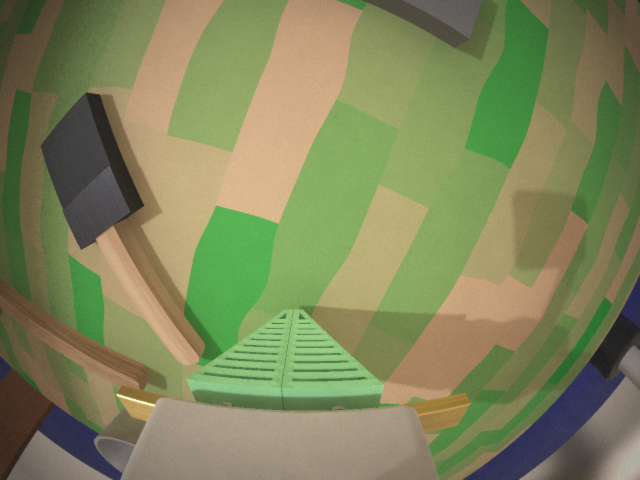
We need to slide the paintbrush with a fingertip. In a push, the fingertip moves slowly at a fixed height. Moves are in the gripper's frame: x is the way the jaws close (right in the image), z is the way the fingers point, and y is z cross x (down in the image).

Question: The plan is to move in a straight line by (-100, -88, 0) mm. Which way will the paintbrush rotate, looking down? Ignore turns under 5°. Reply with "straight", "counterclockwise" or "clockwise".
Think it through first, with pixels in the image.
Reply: The push goes from (294, 321) to (101, 161).
In the image, it goes mostly left.
The center of mass is at (105, 219).
The push's line passes above the center of mass.
Pushing left, above the center of mass, turns it counterclockwise.
Answer: counterclockwise

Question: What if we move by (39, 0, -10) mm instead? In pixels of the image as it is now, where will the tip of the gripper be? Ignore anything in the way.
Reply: (372, 332)

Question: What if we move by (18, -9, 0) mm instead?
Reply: (330, 307)
